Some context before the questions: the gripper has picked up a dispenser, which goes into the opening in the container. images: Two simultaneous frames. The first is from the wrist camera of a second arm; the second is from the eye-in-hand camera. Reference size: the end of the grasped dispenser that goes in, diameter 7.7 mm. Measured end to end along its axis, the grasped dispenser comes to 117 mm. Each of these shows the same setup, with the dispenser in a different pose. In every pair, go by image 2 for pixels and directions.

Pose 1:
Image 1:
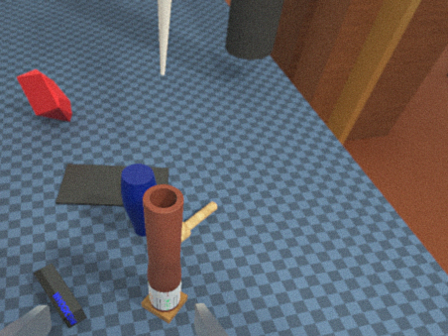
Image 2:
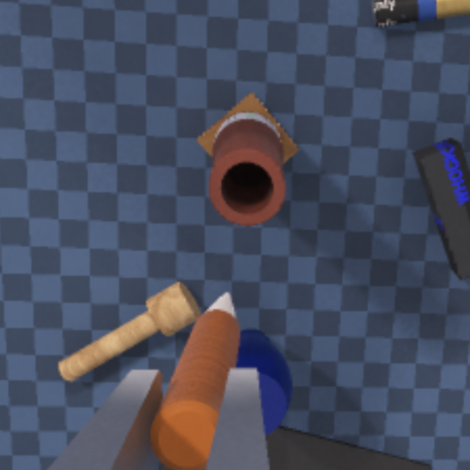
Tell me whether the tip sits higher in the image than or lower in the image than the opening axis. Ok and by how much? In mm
lower, 17 mm

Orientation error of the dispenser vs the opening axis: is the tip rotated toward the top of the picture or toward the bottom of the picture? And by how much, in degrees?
down, 8 deg
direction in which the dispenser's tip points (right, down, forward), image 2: [-0.11, -0.18, 0.98]

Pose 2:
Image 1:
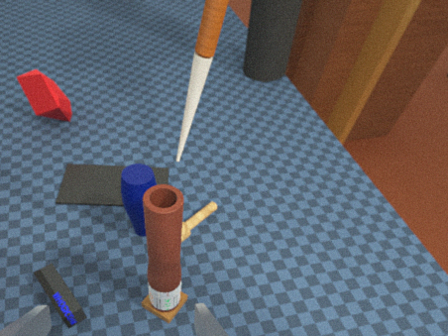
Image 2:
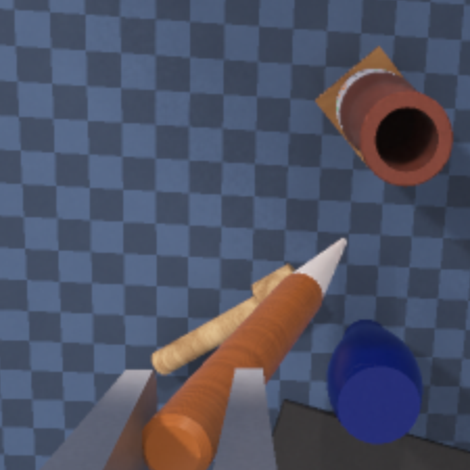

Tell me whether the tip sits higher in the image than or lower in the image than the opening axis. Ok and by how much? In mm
lower, 22 mm

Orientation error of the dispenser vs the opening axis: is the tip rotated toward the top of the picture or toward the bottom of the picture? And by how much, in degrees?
down, 1 deg
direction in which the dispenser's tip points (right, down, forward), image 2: [0.13, -0.30, 0.95]

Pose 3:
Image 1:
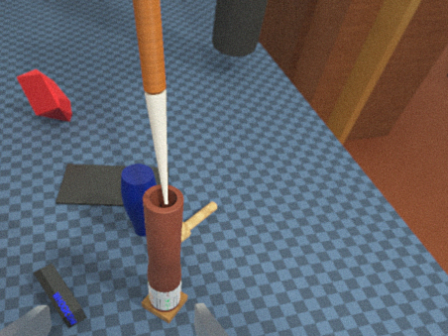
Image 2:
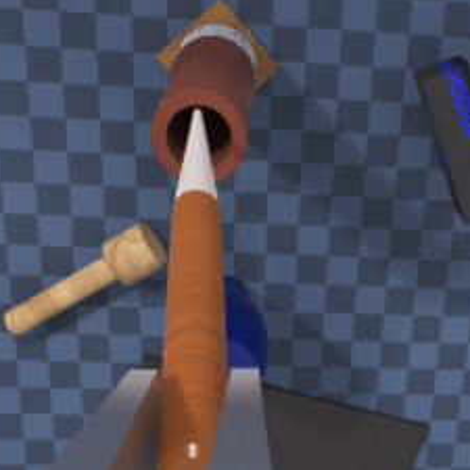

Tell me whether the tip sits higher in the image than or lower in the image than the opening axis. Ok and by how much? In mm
higher, 6 mm

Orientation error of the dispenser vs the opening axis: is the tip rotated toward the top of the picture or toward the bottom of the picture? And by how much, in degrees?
up, 8 deg
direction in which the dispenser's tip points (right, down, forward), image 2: [-0.14, -0.54, 0.83]

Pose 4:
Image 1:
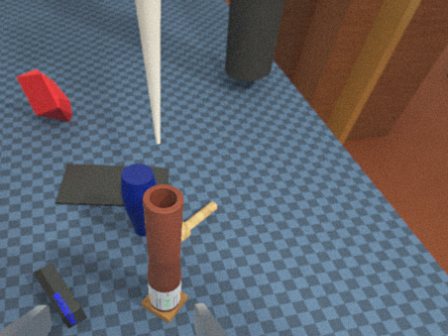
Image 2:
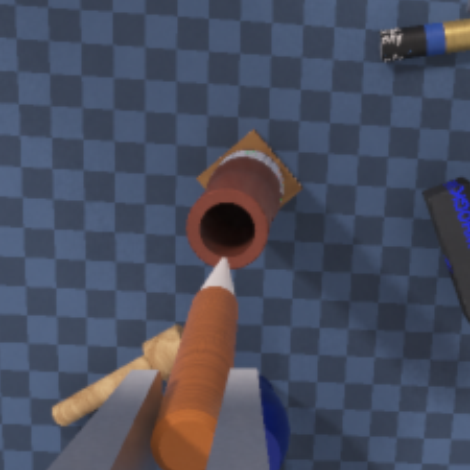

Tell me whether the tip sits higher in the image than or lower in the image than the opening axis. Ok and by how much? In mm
lower, 3 mm

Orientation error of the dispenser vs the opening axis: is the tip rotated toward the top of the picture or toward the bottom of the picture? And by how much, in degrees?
down, 1 deg
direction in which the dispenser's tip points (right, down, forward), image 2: [-0.11, -0.26, 0.96]

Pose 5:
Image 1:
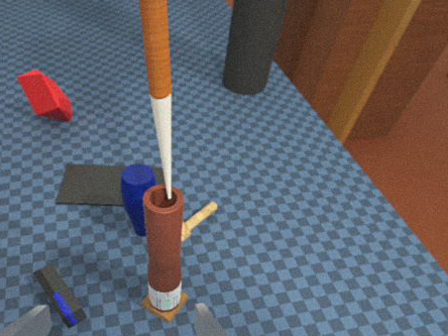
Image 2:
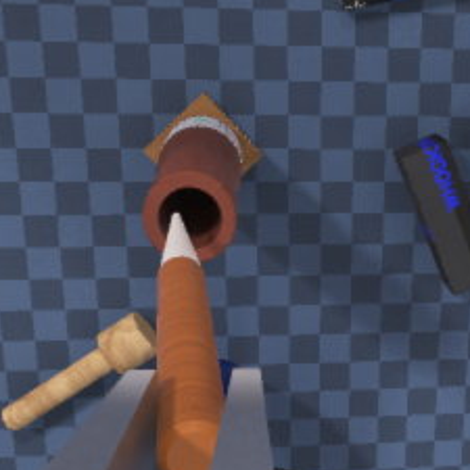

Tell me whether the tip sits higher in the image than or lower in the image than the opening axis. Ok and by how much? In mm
higher, 1 mm

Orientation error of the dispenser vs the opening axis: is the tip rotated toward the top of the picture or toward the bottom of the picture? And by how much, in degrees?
up, 1 deg
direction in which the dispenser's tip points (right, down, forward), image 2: [-0.20, -0.35, 0.92]

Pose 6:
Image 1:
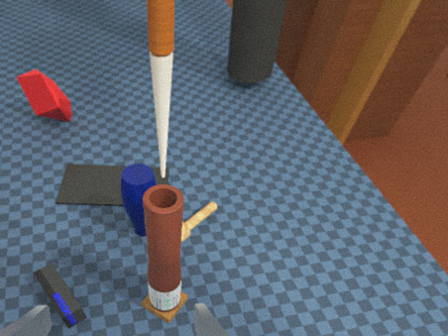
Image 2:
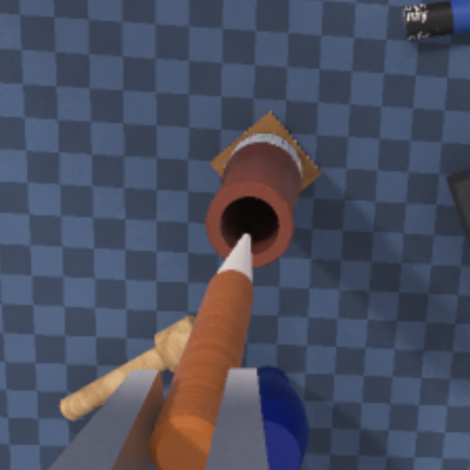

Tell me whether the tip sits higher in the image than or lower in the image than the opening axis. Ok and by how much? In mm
0 mm

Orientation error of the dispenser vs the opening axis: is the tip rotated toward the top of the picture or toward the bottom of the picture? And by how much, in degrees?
0 deg
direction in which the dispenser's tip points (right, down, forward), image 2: [-0.07, -0.31, 0.95]
